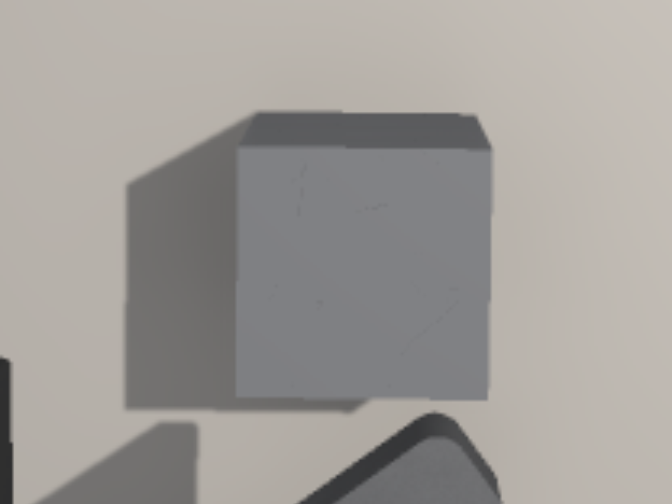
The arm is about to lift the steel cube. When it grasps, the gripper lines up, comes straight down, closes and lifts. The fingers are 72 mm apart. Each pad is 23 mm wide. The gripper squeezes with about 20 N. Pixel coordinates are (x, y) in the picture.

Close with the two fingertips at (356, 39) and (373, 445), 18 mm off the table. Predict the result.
It's held firmly, and lifts cleanly.
